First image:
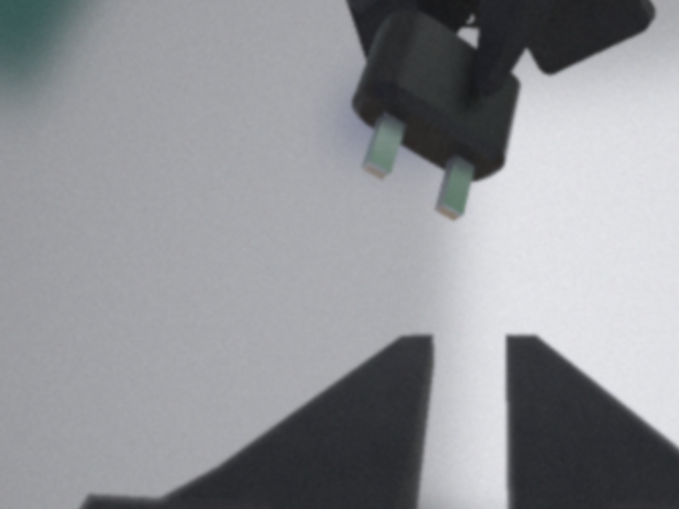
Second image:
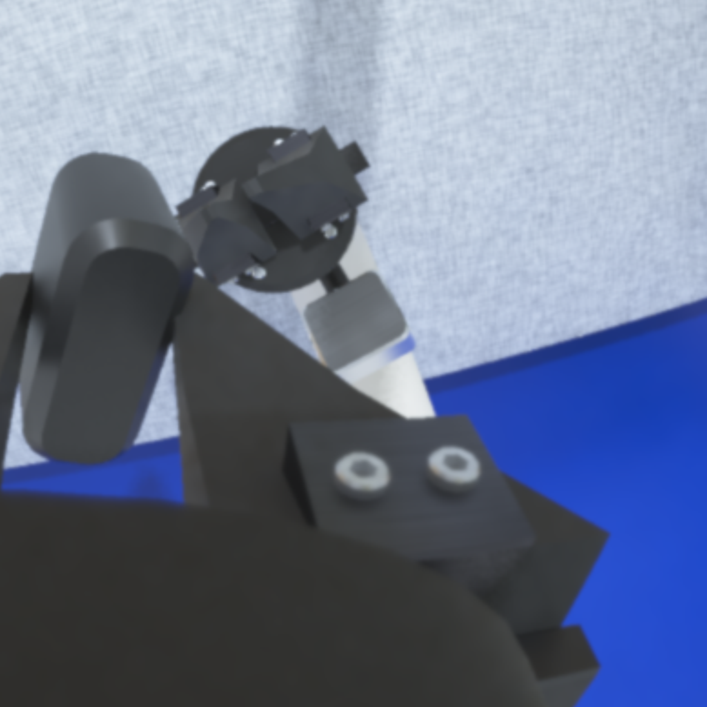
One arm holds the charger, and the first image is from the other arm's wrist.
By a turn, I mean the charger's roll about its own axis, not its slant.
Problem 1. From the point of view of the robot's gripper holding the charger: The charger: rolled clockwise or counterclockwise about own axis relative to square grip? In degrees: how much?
clockwise, 16 degrees
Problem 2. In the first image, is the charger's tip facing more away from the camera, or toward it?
toward
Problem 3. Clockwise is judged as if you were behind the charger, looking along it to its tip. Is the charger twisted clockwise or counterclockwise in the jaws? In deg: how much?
clockwise, 16 degrees
